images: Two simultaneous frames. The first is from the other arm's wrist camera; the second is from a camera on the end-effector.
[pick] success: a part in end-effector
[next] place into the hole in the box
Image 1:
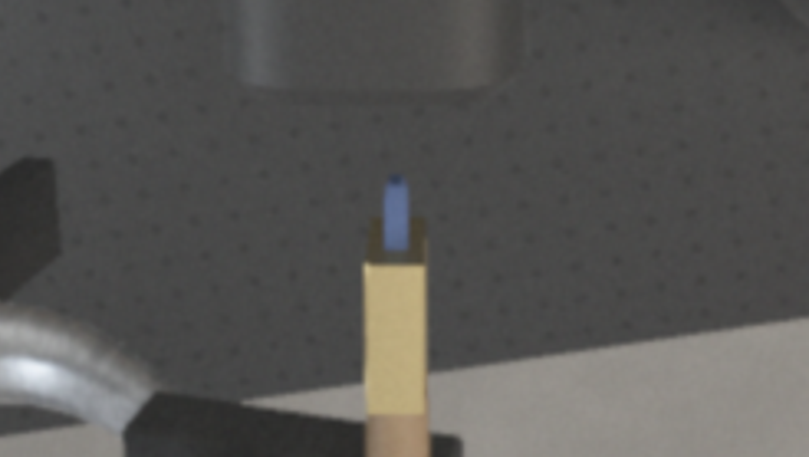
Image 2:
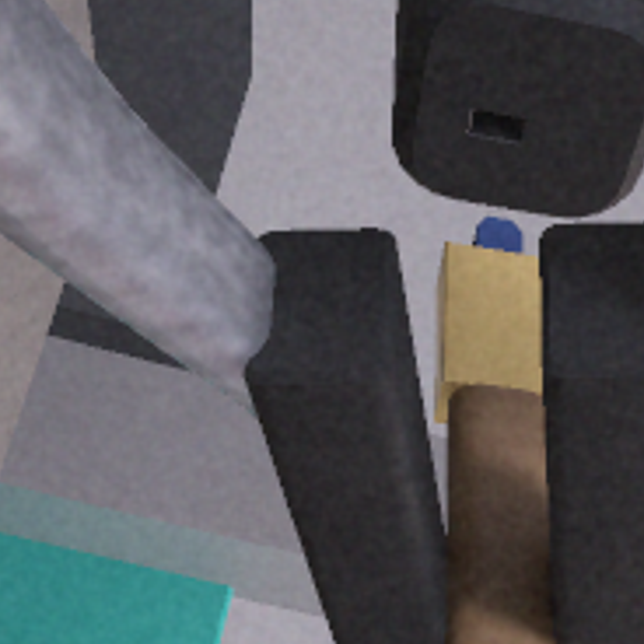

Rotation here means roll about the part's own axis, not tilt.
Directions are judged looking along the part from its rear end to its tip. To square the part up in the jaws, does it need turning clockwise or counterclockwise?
Counterclockwise

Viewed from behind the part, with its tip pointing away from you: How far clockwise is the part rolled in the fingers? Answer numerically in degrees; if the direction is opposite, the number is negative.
+14

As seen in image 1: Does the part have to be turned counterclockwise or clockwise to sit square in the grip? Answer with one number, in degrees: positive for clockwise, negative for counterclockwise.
+14

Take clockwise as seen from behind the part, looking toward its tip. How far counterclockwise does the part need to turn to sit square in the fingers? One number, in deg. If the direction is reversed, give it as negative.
+14

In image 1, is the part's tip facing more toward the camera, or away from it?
Toward
